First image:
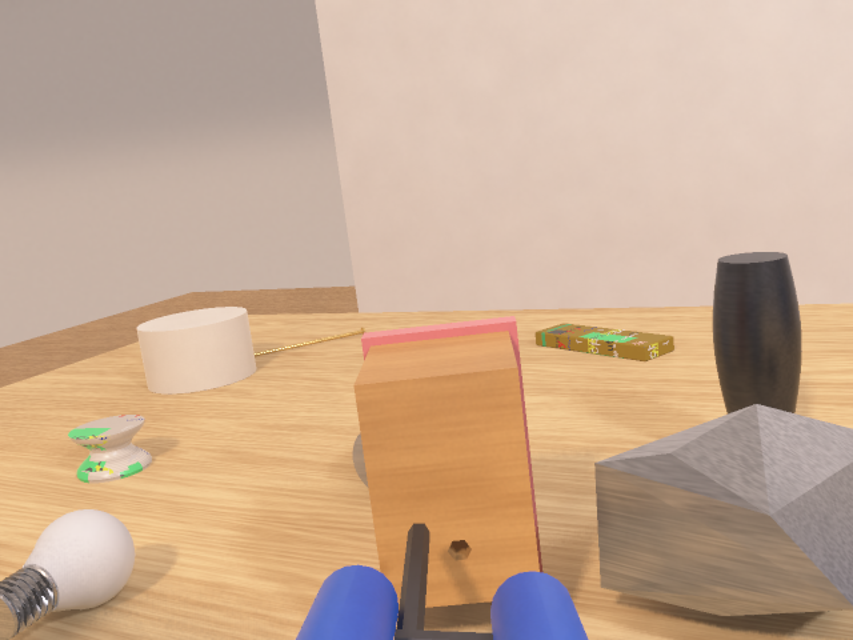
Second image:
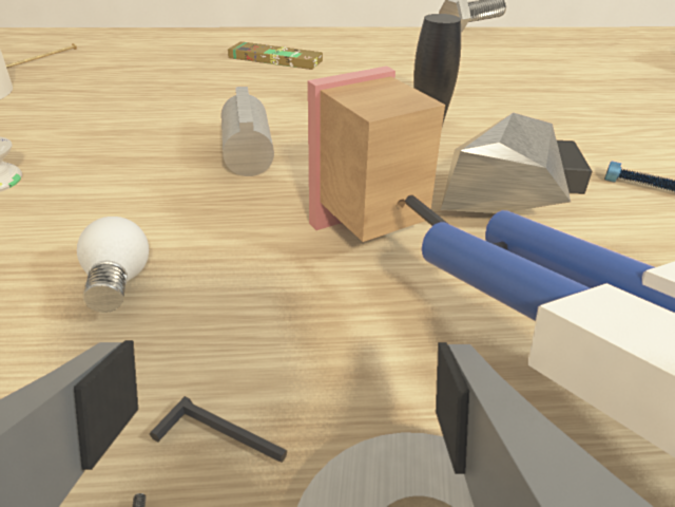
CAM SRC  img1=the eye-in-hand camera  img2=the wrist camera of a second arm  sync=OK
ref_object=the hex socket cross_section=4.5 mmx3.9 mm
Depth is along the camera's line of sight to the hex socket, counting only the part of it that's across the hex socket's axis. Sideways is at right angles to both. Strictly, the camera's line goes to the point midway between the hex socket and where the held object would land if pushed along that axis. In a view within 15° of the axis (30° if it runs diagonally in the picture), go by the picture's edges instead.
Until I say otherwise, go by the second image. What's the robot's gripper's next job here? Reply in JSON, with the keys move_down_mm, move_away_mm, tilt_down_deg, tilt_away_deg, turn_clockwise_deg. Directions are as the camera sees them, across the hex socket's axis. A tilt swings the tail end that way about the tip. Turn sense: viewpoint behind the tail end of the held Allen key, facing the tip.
{"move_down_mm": 3.0, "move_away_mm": 10.9, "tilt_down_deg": -2, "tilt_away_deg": -1, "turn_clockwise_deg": -8}
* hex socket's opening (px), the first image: (459, 550)
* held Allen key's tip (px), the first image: (419, 531)
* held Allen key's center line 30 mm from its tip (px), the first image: (409, 634)
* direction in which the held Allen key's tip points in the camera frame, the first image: [0.04, -0.23, 0.97]
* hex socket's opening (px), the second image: (400, 204)
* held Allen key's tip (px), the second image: (408, 199)
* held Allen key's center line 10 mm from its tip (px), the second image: (427, 214)
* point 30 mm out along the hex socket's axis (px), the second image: (456, 247)
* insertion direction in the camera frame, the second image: [-0.51, -0.52, 0.69]
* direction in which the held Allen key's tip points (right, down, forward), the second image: [-0.51, -0.55, 0.66]
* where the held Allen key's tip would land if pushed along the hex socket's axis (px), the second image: (388, 184)
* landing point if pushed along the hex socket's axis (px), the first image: (421, 504)
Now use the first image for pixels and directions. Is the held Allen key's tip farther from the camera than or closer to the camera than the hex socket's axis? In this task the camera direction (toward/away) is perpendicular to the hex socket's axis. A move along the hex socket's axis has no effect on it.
closer
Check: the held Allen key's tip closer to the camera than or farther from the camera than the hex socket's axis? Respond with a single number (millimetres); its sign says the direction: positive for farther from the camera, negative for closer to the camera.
-8.6
